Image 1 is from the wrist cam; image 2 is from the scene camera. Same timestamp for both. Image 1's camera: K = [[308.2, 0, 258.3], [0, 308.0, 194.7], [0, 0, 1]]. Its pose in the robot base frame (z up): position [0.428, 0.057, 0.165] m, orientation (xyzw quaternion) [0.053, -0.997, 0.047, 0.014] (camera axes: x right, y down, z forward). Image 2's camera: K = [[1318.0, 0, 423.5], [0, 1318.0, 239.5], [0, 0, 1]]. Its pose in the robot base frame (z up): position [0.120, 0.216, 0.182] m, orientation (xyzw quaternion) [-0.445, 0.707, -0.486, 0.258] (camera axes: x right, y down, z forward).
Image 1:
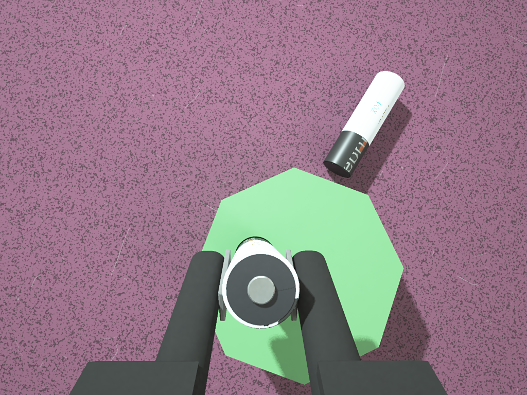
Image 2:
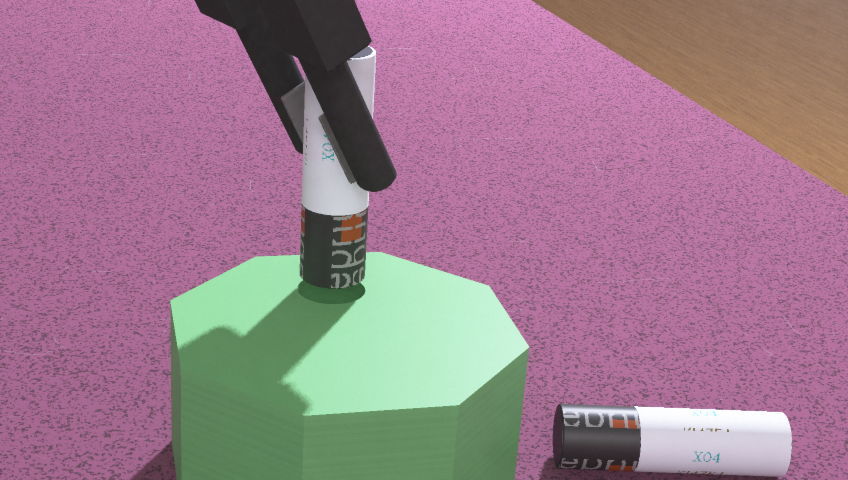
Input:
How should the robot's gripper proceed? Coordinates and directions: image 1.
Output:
It's lined up and straight, so slide it straight in.
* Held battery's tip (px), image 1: [255, 258]
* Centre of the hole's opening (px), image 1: [255, 257]
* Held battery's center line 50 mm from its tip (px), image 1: [259, 278]
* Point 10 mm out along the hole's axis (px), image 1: [255, 259]
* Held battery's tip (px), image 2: [332, 275]
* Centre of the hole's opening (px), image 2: [331, 289]
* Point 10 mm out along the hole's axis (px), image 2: [332, 256]
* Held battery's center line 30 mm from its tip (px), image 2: [336, 175]
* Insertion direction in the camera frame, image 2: [-0.07, 0.92, 0.40]
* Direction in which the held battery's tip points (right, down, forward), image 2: [-0.06, 0.92, 0.39]
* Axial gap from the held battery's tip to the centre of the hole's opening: 4.2 mm
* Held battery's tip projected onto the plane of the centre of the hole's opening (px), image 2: [331, 289]
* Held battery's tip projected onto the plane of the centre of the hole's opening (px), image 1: [255, 257]

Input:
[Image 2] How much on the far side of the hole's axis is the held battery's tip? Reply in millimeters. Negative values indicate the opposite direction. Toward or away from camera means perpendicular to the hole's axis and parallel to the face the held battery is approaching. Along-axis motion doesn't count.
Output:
0.0
